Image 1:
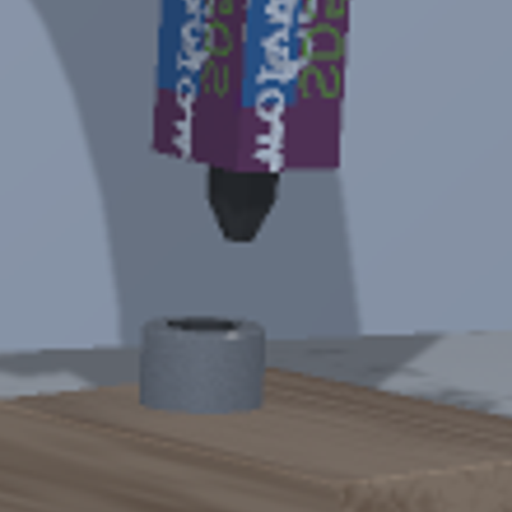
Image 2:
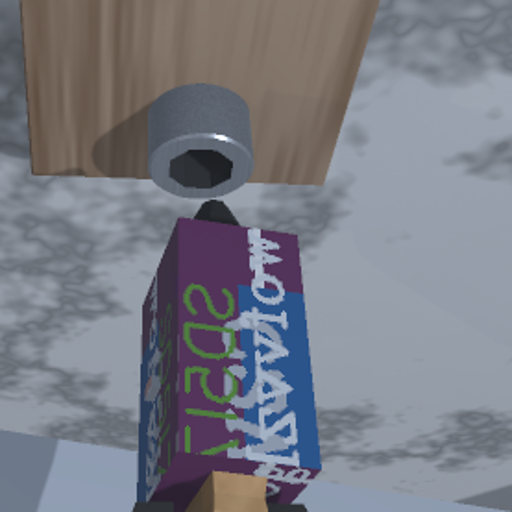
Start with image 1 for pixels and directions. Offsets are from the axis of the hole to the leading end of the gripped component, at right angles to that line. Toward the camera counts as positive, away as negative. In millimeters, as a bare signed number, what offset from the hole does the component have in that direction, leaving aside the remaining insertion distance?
5.7

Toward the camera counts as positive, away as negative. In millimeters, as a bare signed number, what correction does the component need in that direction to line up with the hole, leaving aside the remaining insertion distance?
-5.7

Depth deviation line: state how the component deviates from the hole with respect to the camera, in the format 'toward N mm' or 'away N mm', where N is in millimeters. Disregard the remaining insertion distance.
toward 5.7 mm

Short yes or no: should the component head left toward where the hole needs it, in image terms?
Yes

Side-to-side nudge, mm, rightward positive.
-4.0 mm
